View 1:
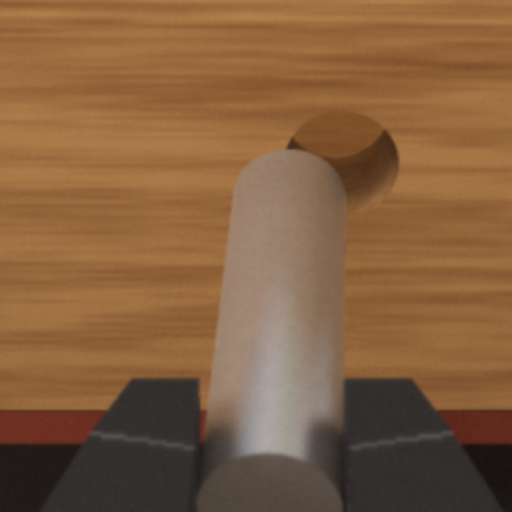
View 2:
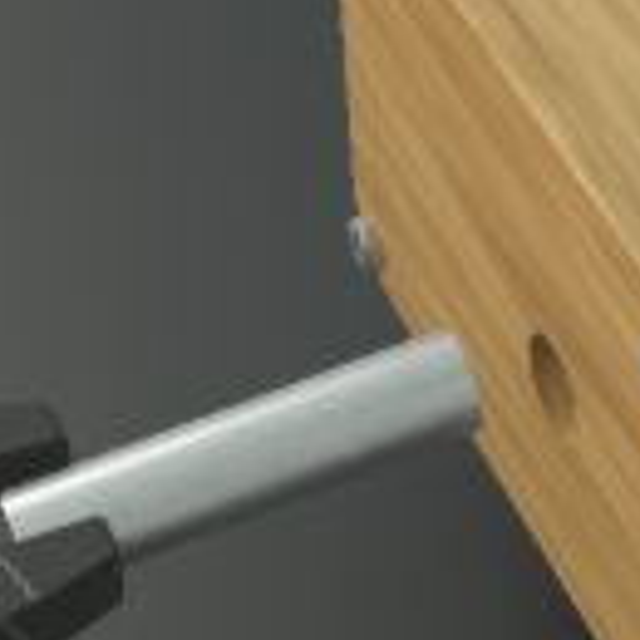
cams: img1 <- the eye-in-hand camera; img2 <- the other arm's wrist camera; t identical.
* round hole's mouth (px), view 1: [341, 165]
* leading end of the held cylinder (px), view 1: [289, 199]
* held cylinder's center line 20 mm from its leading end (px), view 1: [281, 328]
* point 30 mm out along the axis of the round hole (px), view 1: [355, 324]
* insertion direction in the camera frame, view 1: [0.00, -0.36, 0.93]
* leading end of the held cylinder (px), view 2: [463, 379]
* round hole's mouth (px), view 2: [553, 388]
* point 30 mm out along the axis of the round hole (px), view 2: [238, 498]
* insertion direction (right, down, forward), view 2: [0.90, -0.31, 0.30]
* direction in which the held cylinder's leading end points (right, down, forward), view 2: [0.92, -0.34, 0.20]
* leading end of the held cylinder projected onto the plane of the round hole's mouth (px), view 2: [530, 355]
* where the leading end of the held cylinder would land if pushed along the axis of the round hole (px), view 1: [288, 168]

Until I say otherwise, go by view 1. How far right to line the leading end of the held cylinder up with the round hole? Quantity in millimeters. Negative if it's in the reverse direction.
5

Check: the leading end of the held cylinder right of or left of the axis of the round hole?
left

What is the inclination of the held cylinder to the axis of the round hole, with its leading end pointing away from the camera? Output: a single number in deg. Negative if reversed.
-5

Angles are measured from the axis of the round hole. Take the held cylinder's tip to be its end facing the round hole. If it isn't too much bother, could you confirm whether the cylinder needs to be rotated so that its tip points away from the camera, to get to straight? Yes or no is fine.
Yes

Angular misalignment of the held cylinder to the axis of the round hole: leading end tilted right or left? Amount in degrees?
3° right

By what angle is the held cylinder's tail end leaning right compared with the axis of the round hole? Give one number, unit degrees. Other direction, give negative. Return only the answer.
-3

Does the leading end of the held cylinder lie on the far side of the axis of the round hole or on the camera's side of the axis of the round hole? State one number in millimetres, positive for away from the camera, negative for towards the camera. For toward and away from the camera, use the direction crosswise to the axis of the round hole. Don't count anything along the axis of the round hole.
0
